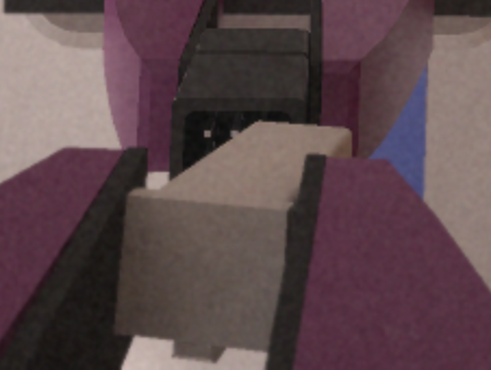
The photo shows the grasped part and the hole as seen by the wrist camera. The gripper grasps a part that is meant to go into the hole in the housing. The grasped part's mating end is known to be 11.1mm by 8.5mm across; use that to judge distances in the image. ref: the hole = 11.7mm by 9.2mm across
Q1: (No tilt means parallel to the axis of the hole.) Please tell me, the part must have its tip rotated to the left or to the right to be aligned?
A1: To the left.
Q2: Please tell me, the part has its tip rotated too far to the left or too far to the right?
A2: Too far to the right.
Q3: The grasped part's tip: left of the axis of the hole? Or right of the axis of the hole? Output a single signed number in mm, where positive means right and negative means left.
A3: 7.0
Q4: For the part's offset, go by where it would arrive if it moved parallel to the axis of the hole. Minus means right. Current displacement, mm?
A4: -7.0 mm
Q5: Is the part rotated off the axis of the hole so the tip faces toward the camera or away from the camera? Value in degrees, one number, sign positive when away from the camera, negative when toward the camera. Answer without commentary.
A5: 11
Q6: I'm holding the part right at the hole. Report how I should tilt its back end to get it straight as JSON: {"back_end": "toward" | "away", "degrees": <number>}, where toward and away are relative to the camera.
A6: {"back_end": "away", "degrees": 11}
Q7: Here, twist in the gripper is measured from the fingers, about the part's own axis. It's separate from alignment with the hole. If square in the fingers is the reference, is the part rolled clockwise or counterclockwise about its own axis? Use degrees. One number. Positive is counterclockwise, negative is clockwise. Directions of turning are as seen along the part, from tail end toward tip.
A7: 0
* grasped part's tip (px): x=300, y=167
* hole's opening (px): x=237, y=154
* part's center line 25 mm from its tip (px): x=222, y=248
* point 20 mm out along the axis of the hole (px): x=212, y=265
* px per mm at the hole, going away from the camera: 9.4
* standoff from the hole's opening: 3.1 mm
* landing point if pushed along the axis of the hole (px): x=301, y=153
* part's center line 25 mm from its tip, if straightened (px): x=289, y=328
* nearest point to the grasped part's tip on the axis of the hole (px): x=233, y=168
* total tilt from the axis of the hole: 18 degrees
